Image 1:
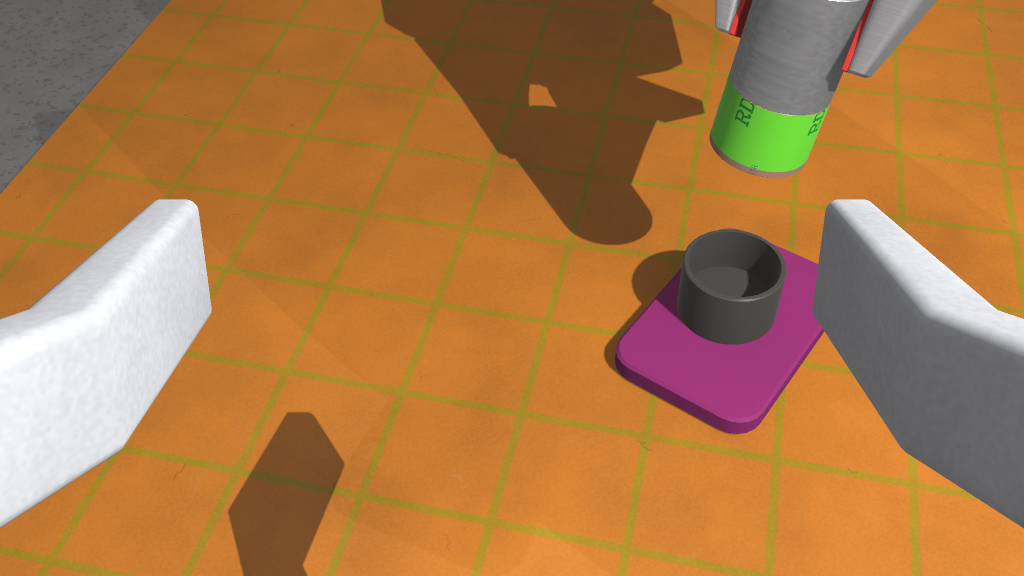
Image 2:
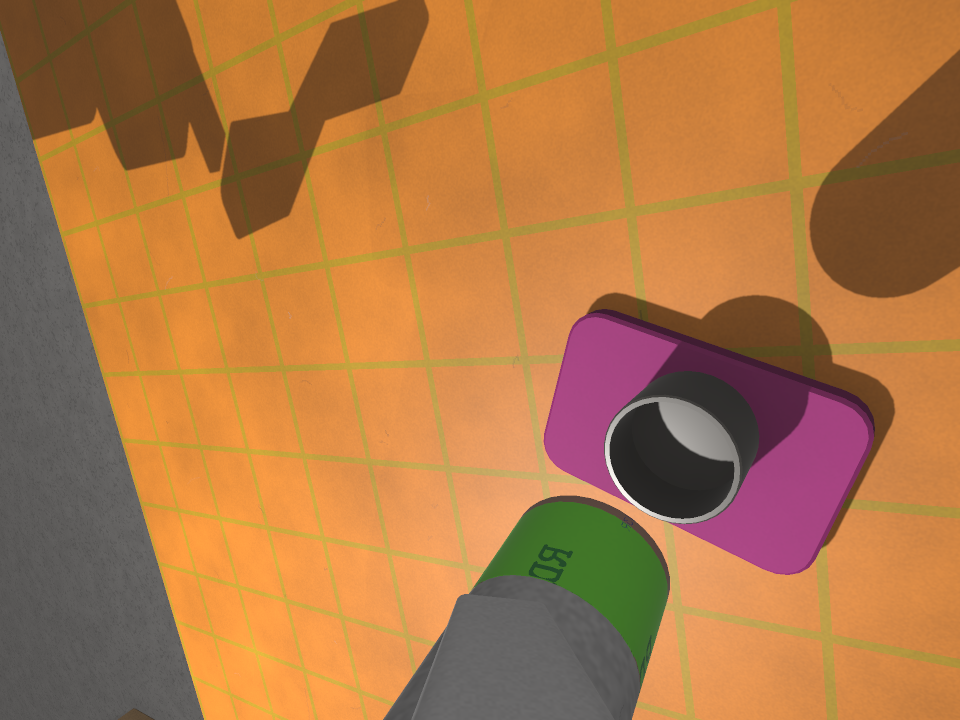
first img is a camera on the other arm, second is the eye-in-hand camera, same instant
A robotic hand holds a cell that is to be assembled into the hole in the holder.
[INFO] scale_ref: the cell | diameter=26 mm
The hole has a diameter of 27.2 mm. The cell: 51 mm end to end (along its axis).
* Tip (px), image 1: (757, 148)
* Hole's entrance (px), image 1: (734, 263)
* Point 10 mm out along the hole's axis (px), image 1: (739, 238)
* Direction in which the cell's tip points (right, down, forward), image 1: [-0.13, 0.71, 0.69]
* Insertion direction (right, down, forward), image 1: [0.02, 0.69, 0.72]
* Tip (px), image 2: (588, 562)
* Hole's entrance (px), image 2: (668, 461)
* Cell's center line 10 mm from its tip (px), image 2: (568, 605)
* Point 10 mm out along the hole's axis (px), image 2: (653, 480)
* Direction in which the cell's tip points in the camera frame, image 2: [0.45, -0.38, 0.81]
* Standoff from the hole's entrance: 43.1 mm
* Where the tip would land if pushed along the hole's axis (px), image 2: (668, 460)
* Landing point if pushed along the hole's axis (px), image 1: (734, 263)
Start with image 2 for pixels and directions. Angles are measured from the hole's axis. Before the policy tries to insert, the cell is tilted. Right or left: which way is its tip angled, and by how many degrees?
Left, 6 degrees
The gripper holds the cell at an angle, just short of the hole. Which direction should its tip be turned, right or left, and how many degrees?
Right, 6 degrees
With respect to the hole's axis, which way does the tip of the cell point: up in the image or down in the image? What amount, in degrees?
Up, 7°
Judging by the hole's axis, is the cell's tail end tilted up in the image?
No
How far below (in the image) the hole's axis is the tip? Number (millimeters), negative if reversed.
-0.1
